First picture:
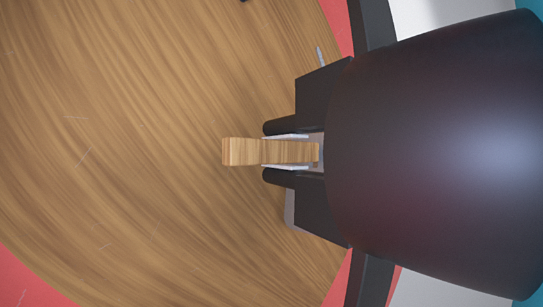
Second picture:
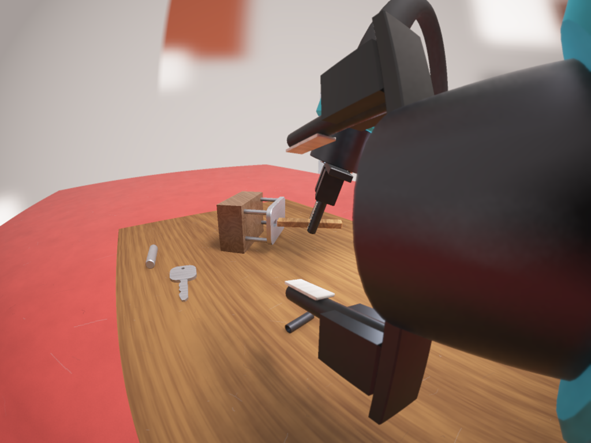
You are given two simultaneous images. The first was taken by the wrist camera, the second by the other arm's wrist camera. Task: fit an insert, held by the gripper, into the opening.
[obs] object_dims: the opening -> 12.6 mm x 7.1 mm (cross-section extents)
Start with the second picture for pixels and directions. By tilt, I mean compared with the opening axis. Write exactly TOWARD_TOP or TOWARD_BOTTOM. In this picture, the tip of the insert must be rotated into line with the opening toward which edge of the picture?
TOWARD_TOP
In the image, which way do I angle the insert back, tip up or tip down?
Tip up
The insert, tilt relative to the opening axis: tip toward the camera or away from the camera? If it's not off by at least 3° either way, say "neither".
Toward
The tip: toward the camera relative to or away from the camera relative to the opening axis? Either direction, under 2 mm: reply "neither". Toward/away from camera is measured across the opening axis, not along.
Toward
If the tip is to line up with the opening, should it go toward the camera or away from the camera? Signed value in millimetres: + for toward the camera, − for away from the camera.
-5
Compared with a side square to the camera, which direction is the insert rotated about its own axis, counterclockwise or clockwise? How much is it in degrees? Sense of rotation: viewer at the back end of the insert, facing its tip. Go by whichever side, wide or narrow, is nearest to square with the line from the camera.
Unclear from this view: probably between 8° clockwise and 34° counterclockwise. A closer look or another angle would help.
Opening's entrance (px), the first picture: (313, 158)
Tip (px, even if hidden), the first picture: (314, 152)
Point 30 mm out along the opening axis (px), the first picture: (285, 153)
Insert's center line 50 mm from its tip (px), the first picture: (259, 151)
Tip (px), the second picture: (277, 222)
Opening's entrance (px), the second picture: (275, 223)
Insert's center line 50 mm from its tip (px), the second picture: (323, 223)
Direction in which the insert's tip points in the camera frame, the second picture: [-1.00, -0.03, 0.07]
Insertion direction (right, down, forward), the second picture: [-0.98, -0.07, 0.16]
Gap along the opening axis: 4 mm
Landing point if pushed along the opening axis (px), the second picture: (274, 221)
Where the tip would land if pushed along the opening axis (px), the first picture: (317, 152)
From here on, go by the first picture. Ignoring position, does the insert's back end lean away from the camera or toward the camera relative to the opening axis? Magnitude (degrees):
Toward, 1°
